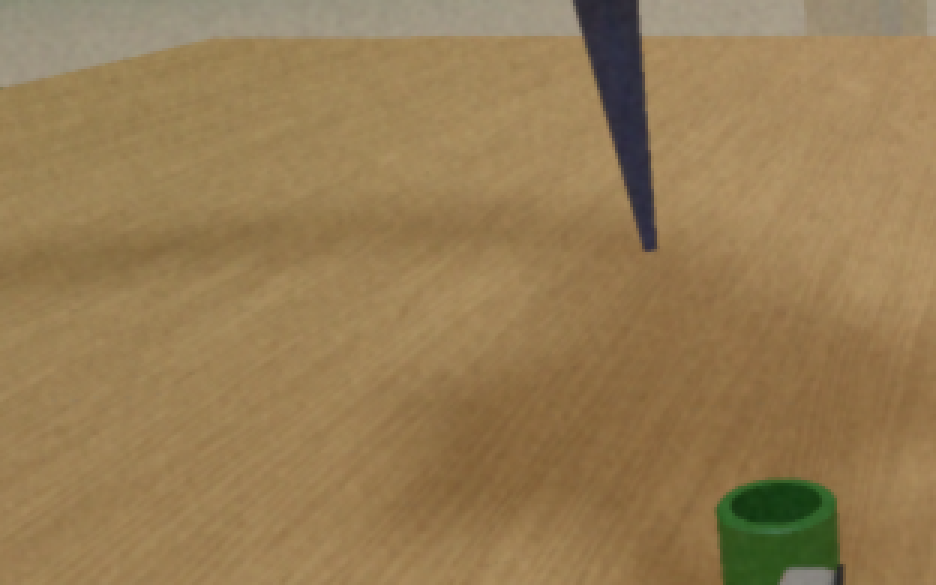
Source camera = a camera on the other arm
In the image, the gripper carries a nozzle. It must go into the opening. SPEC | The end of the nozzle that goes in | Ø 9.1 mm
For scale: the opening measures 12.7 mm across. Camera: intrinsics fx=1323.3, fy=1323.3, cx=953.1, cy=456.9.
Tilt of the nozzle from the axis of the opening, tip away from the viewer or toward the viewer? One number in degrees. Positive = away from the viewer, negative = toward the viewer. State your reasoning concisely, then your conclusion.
If it were straight, the nozzle would be seen about 75° from end-on
It's seen about 74° from end-on
Its top leans 75 - 74 = 1° toward the viewer, so its tip points away from the viewer
Answer: 1
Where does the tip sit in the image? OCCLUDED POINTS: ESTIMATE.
(650, 249)
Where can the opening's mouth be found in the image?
(776, 502)
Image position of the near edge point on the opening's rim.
(779, 523)
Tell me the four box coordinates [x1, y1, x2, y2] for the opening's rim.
[730, 483, 822, 523]
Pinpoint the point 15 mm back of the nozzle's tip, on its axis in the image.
(629, 130)
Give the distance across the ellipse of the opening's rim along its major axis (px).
92
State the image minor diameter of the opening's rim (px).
40
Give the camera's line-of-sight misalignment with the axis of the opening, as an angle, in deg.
64
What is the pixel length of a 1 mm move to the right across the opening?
7.2
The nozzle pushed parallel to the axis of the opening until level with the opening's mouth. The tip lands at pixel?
(678, 512)
